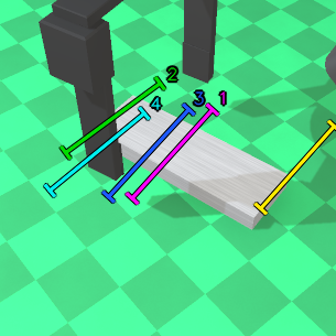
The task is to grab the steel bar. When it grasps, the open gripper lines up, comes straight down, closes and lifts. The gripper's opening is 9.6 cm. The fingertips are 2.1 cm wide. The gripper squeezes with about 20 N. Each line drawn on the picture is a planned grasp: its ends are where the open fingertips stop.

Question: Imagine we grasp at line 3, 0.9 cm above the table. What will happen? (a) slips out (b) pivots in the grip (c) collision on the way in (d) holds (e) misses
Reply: d
